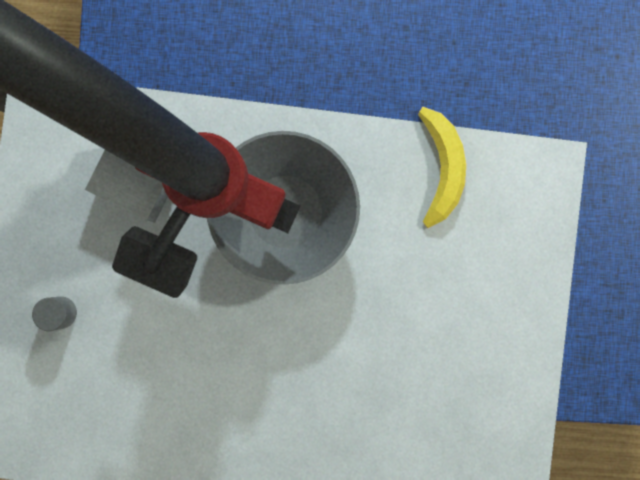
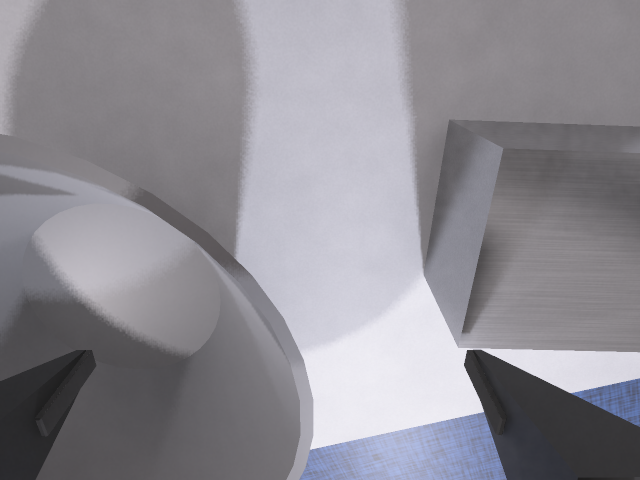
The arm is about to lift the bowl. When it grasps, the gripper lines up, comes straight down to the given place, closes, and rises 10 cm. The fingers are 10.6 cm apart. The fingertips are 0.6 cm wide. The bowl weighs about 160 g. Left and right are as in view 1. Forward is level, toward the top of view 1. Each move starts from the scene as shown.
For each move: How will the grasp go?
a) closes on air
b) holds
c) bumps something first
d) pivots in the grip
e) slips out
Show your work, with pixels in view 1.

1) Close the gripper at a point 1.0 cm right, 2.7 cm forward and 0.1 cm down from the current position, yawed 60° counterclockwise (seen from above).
Open fingertips: [187, 193] and [273, 131]
Their height above the table: 4.8 cm
Way in: a finger hits the bowl at [276, 131].
Answer: c

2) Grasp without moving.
Open fingertips: [171, 166] and [268, 210]
Their height above the table: 4.9 cm
Way in: clear.
The fingers overlap it by 1.4 cm from their tips.
Width at the pads: 1.1 cm
Once gripped, the pads press on it about 15° from head-on.
Weight: about 160 g
Center of mass: [284, 210], 7.1 cm horizontally from the middle of where it's gripped
That's more twist than the pads can resist.
Answer: d
